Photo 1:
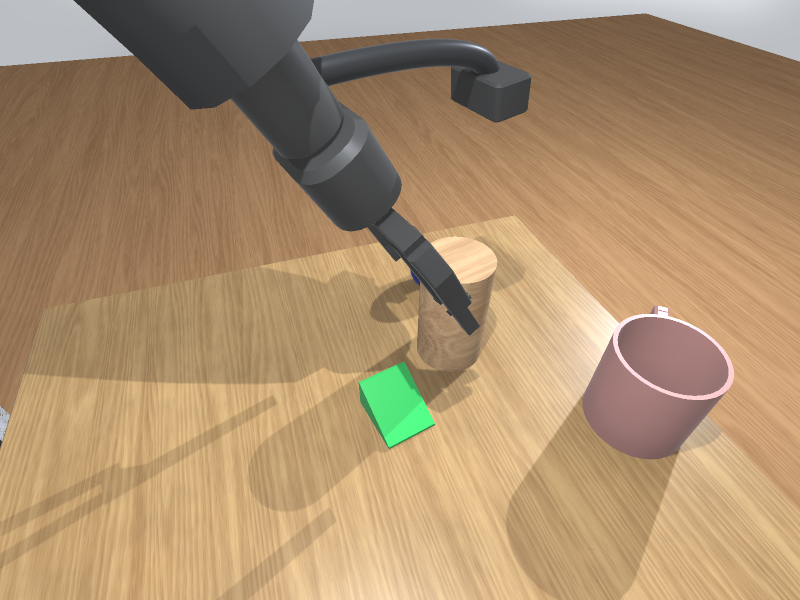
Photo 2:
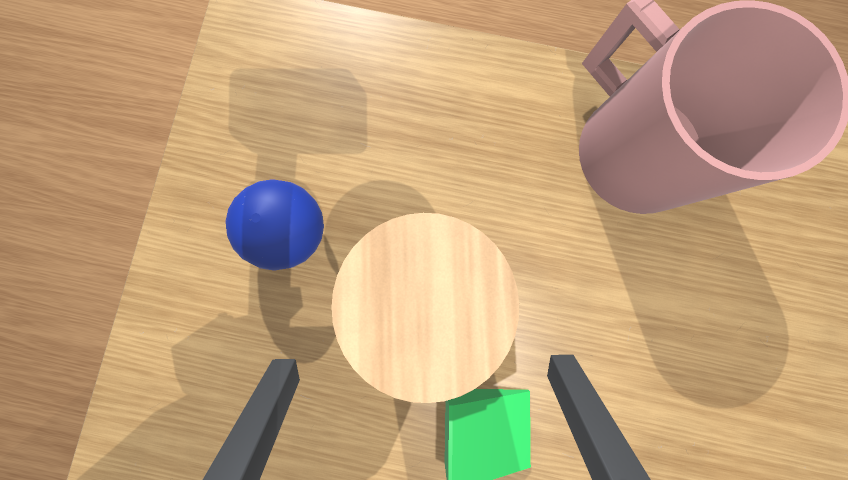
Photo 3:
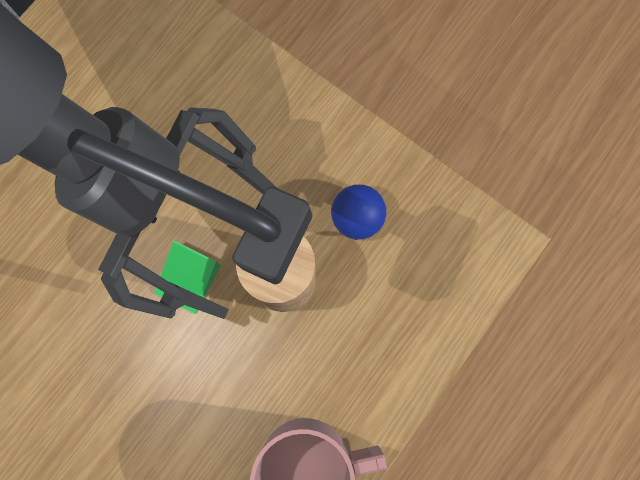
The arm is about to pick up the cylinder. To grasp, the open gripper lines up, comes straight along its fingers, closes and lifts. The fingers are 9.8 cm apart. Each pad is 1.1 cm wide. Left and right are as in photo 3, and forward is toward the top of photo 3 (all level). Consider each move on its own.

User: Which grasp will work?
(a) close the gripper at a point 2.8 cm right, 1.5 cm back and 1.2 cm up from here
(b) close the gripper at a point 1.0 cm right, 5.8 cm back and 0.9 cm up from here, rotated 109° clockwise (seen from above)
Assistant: (a)

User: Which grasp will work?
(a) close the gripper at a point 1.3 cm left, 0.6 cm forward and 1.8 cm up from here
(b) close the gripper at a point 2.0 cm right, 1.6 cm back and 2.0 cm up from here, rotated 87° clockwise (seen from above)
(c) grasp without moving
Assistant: (b)

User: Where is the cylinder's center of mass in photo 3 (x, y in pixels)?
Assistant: [279, 272]

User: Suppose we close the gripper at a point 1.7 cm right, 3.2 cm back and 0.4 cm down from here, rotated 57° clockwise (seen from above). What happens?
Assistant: It's held firmly, and lifts cleanly.

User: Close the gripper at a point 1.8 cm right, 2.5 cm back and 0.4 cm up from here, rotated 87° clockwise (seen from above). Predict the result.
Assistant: It's held firmly, and lifts cleanly.

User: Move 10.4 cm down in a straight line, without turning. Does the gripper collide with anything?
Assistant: Yes.

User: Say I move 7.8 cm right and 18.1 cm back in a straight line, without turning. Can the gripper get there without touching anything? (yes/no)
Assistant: no

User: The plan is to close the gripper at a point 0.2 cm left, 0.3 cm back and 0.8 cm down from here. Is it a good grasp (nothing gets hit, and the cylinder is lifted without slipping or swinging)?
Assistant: No

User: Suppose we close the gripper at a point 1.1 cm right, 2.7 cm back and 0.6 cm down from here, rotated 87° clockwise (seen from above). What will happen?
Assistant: It's held firmly, and lifts cleanly.

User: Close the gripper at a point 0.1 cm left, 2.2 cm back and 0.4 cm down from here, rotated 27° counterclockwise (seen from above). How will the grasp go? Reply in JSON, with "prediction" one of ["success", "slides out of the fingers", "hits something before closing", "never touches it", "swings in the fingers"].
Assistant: {"prediction": "slides out of the fingers"}
